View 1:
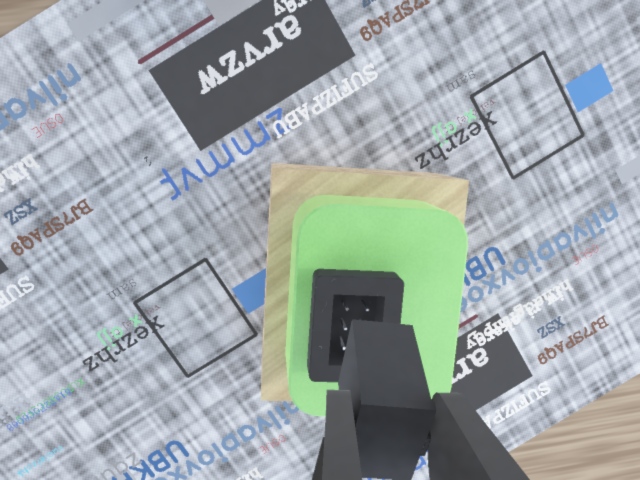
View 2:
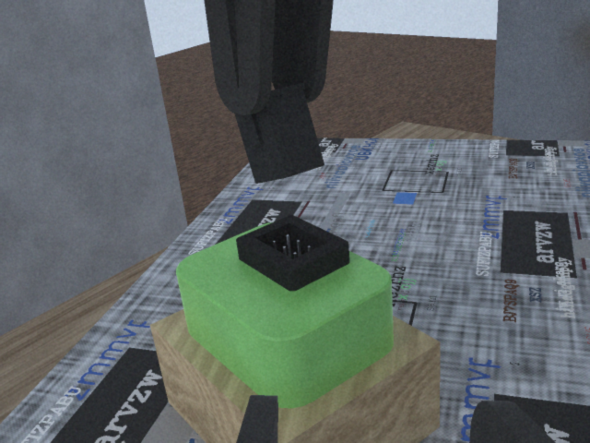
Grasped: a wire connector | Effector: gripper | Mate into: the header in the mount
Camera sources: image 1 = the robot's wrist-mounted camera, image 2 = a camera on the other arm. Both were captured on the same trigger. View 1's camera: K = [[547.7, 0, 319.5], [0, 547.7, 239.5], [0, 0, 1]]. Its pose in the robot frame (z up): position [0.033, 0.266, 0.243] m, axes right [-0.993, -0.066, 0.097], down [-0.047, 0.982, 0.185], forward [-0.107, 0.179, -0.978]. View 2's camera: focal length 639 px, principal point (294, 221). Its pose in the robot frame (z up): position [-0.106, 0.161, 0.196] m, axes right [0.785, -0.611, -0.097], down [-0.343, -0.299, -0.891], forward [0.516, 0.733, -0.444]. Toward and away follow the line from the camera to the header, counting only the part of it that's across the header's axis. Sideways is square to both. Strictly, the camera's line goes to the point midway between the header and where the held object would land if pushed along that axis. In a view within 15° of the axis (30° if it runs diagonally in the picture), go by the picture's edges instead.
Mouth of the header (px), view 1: (356, 331)
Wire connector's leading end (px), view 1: (373, 354)
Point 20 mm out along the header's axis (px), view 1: (369, 358)
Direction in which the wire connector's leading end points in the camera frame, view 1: [-0.02, -0.53, 0.85]
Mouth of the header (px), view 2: (290, 240)
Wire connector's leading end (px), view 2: (289, 174)
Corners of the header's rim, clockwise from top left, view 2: (255, 237), (289, 223), (327, 242), (292, 259)
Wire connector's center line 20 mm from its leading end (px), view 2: (271, 114)
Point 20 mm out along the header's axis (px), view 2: (284, 186)
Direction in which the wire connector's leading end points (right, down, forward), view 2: [0.28, 0.95, 0.12]
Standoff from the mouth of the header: 25.0 mm
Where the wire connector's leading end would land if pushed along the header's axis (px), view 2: (296, 243)
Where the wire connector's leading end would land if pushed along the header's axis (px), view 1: (357, 320)
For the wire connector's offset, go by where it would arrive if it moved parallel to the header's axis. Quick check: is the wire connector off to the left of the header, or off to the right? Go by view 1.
It's off to the right.
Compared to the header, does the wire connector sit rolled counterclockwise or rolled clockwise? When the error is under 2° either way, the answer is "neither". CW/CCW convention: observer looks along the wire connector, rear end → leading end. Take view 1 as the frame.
Clockwise
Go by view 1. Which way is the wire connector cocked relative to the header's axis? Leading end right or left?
Right
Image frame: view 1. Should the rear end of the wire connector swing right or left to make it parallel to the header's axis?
Right
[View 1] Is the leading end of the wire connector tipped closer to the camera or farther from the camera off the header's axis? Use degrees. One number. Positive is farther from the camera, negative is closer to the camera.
-17.9
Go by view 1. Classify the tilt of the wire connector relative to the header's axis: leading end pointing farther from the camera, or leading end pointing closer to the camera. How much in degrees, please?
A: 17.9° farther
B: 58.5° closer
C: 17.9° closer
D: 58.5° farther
C
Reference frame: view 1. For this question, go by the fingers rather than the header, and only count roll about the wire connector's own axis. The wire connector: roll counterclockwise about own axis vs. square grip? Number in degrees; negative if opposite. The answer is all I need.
-7.0
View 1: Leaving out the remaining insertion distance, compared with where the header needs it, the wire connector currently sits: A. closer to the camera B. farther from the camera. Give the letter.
A
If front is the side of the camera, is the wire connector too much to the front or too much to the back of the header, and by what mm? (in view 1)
Too much to the front, 2.8 mm.
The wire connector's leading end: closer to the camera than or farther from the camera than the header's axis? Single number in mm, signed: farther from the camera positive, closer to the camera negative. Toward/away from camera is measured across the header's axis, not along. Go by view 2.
-2.6
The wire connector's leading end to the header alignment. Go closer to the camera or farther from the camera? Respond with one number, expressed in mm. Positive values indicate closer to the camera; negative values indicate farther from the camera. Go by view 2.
-2.6
